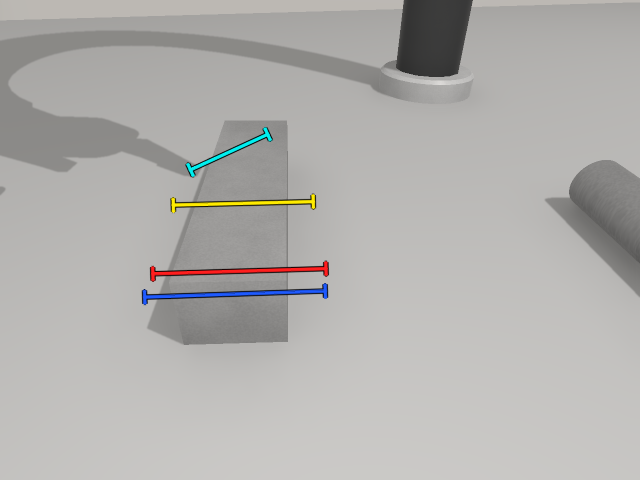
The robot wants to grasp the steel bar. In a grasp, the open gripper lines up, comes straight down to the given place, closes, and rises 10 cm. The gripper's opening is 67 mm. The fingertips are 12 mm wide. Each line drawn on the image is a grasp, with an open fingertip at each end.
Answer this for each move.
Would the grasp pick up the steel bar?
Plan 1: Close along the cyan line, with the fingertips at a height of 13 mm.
No
